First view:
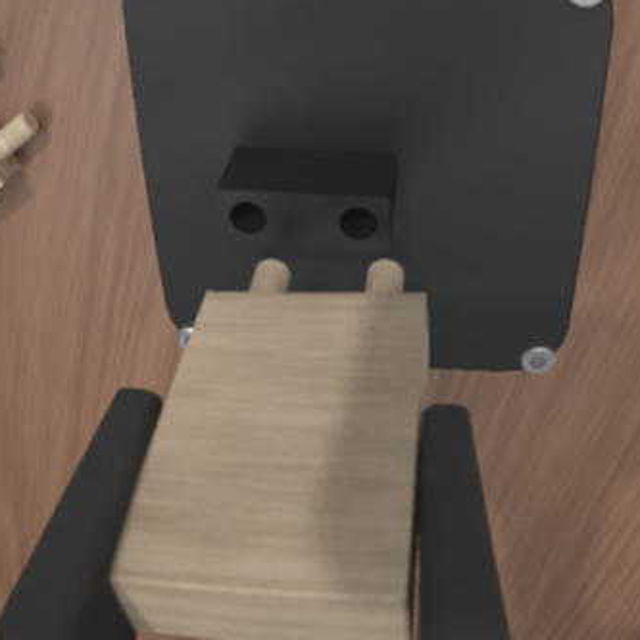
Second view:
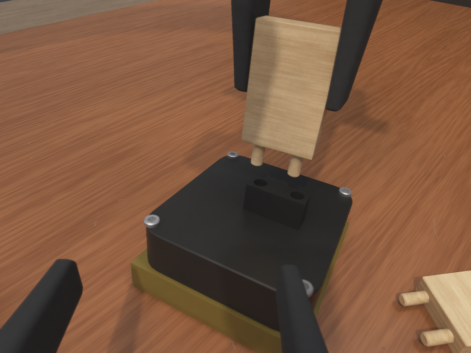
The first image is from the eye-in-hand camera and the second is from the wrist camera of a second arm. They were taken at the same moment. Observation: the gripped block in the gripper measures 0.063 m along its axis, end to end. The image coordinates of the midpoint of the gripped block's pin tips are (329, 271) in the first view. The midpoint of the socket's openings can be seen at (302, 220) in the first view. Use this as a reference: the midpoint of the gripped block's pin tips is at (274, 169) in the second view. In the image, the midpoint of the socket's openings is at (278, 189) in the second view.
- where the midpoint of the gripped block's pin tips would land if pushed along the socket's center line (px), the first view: (334, 248)
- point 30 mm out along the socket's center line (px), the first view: (269, 345)
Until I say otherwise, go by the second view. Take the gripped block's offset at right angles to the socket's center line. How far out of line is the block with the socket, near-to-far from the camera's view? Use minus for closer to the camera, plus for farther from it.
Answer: +6 mm
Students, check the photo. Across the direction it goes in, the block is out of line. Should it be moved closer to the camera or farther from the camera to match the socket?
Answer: Closer
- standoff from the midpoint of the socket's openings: 6 mm
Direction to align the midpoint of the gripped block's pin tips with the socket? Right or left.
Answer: right
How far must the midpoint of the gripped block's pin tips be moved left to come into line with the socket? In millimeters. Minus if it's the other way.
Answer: -3
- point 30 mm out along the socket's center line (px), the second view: (290, 128)
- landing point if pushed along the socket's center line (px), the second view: (272, 180)
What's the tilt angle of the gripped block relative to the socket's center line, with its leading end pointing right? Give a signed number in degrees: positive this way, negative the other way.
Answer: 0
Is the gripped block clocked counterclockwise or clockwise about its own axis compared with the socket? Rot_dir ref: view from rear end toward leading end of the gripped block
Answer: counterclockwise
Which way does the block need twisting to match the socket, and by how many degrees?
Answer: Clockwise, 4°
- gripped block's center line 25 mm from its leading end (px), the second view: (284, 118)
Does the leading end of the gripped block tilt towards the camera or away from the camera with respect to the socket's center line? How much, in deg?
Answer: 0°
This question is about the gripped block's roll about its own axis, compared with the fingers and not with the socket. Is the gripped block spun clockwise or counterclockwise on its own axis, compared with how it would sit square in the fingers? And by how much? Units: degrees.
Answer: counterclockwise, 4°
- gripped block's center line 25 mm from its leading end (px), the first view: (306, 381)
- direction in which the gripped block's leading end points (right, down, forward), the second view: [-0.10, 0.85, 0.52]
